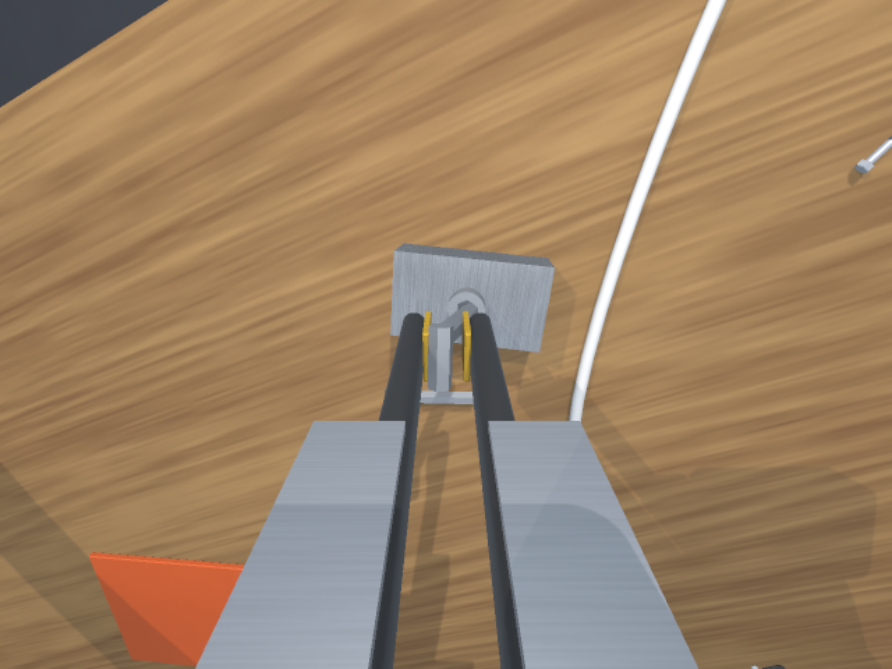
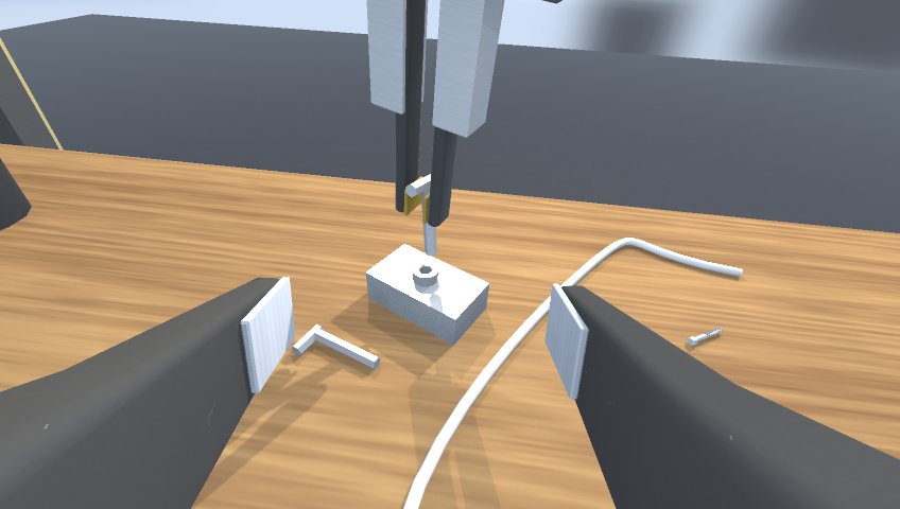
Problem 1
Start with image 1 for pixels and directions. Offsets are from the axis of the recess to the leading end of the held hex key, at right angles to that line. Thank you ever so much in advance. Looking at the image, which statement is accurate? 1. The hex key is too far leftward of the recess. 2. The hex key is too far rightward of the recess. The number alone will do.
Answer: 2

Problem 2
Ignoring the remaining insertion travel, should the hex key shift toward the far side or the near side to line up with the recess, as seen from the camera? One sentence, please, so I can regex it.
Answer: It should shift toward the far side.

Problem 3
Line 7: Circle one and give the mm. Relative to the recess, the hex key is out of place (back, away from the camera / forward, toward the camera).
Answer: Forward, toward the camera, 3.0 mm

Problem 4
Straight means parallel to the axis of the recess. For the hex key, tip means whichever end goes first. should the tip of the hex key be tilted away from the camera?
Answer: no

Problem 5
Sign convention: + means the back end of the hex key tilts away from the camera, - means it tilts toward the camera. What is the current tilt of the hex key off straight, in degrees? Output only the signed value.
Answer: -6

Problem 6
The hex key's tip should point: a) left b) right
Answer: a

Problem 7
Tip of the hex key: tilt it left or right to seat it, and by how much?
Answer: Left by 10°
